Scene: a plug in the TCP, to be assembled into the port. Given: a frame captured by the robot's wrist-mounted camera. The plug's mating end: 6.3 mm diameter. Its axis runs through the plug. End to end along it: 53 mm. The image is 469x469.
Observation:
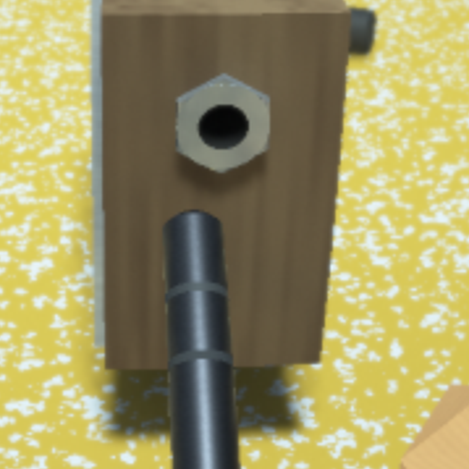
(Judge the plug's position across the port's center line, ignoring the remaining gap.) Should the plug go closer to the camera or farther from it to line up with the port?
Farther
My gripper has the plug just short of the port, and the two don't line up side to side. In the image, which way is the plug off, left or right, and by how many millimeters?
Left, 5 mm
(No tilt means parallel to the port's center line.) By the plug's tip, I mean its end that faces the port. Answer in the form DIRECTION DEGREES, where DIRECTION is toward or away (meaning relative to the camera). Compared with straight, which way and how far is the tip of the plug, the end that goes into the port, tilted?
toward 28
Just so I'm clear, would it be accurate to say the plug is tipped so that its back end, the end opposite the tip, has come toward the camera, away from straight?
No
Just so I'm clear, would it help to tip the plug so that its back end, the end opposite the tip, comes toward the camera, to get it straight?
Yes
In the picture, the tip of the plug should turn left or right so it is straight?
left
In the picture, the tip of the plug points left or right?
right
